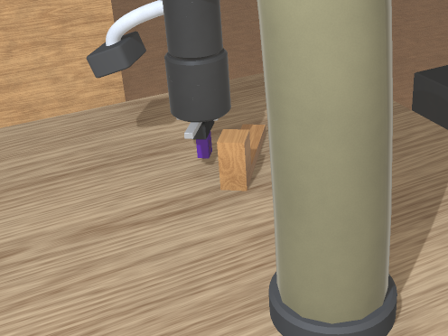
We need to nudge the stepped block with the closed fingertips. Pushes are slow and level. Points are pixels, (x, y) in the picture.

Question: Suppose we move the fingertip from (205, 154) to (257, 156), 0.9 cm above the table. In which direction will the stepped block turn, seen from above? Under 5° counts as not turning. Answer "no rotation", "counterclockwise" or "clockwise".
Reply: clockwise
